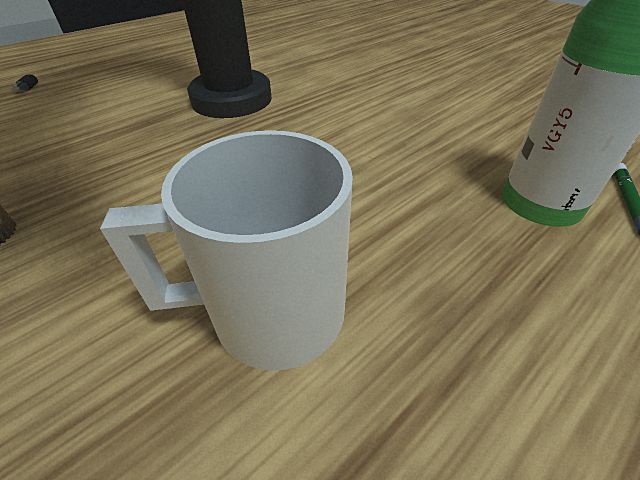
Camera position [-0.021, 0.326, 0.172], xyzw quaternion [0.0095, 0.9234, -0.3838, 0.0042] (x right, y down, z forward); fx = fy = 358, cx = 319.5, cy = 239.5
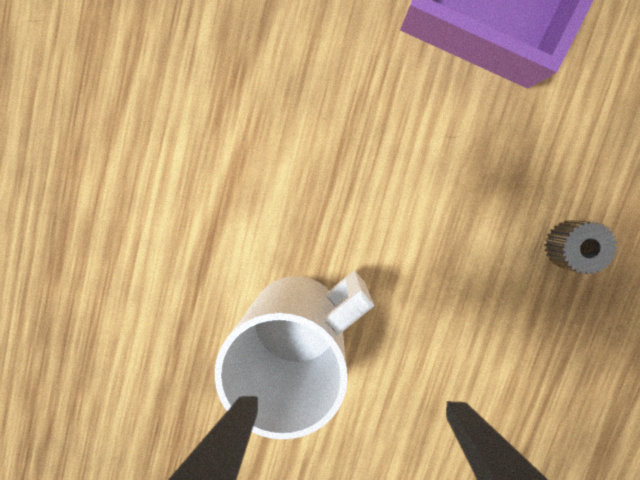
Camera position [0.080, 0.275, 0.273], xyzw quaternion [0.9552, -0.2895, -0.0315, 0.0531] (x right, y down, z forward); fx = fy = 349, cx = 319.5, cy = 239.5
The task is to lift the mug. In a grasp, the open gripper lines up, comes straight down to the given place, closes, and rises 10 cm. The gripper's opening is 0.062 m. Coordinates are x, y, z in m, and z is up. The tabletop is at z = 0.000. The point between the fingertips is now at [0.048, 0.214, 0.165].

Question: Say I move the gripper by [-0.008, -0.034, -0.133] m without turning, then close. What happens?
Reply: It's held firmly, and lifts cleanly.

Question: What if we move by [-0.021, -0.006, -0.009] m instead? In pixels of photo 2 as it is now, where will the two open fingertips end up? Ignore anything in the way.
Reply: [225, 431] and [395, 436]

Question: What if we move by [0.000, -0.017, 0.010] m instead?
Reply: [282, 466] and [487, 473]

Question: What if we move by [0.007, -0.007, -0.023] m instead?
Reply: [294, 373] and [451, 377]

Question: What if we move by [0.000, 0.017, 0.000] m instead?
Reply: [228, 362] and [418, 367]
